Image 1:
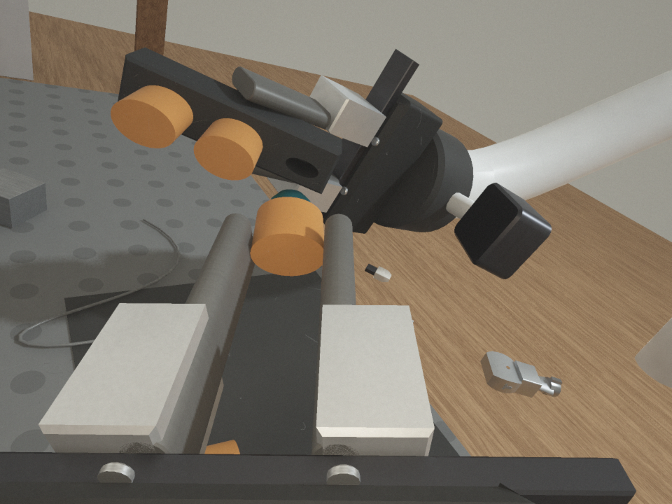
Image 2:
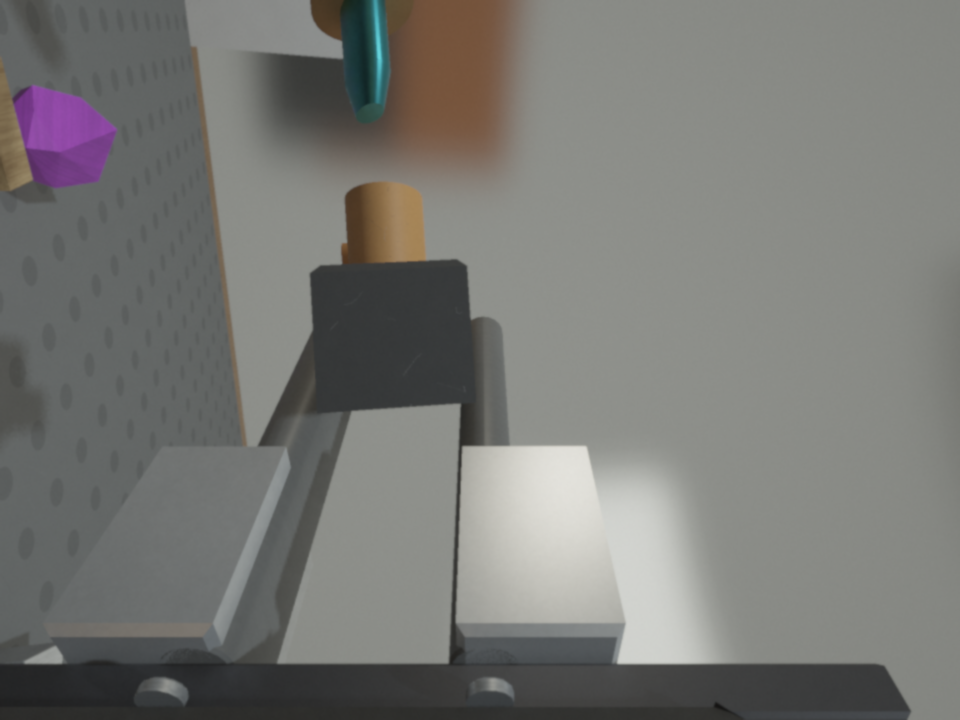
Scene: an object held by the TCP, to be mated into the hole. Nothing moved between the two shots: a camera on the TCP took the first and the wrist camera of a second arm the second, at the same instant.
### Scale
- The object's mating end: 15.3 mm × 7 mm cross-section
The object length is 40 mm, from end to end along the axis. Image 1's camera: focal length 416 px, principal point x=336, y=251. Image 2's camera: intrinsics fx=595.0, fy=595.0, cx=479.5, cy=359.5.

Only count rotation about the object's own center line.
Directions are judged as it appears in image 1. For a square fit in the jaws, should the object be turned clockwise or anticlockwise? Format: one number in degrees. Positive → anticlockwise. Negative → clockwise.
8

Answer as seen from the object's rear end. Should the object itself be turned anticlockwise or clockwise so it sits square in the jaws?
anticlockwise
